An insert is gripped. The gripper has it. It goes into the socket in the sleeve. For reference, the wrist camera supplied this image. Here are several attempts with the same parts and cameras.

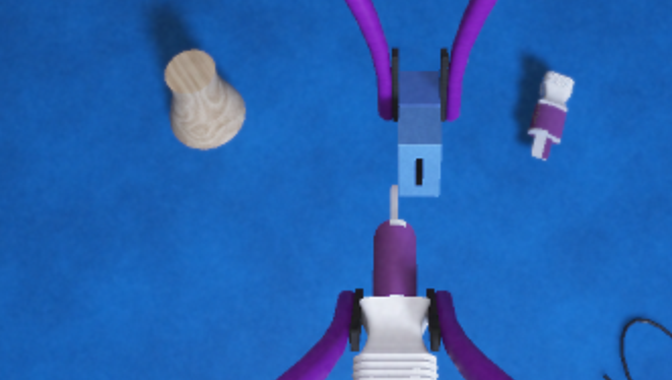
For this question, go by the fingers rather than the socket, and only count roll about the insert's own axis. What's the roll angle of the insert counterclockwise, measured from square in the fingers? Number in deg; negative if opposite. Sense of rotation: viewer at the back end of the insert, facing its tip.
0.0

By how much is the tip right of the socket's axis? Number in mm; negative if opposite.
-7

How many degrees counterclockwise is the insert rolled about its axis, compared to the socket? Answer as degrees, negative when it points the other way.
-0.5

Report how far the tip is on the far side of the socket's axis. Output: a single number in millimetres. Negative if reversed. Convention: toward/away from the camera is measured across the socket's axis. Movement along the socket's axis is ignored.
2

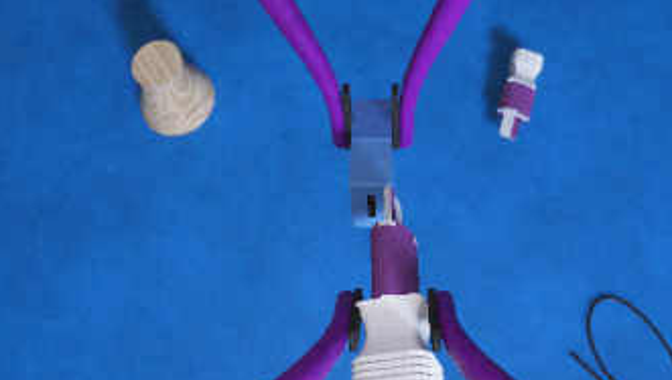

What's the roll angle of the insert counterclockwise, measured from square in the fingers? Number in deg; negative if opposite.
15.4

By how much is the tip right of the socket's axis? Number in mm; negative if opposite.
6

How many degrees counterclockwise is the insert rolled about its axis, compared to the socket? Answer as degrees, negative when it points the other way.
15.4

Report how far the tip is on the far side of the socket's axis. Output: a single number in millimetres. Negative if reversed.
-9

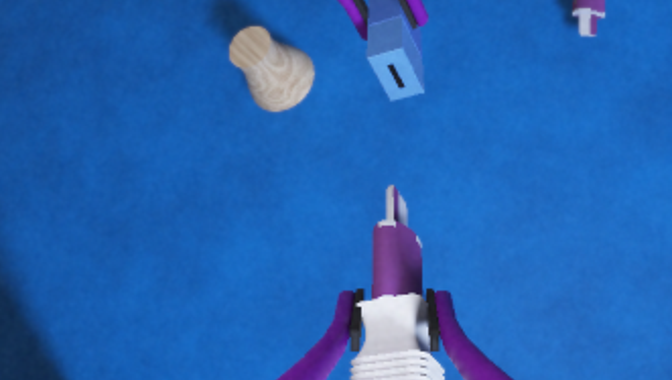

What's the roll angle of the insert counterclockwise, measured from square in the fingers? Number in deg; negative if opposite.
20.3

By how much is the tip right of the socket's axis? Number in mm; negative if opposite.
0

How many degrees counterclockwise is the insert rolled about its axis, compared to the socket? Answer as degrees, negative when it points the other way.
0.0

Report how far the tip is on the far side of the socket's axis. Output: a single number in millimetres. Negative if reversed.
0

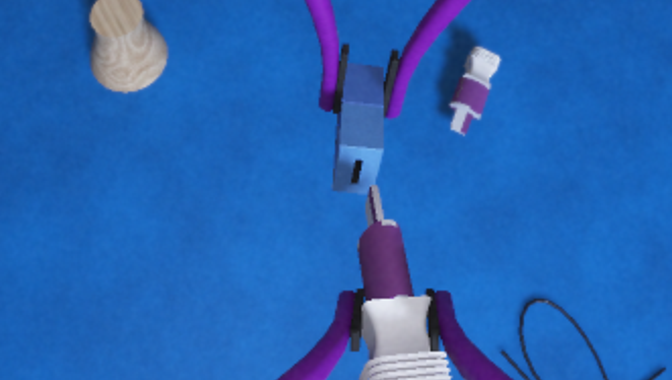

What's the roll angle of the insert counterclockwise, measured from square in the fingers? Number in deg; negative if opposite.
-11.0

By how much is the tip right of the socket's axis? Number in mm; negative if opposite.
4

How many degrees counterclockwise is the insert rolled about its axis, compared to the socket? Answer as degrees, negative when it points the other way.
-0.7

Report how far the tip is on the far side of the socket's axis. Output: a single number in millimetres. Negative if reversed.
0
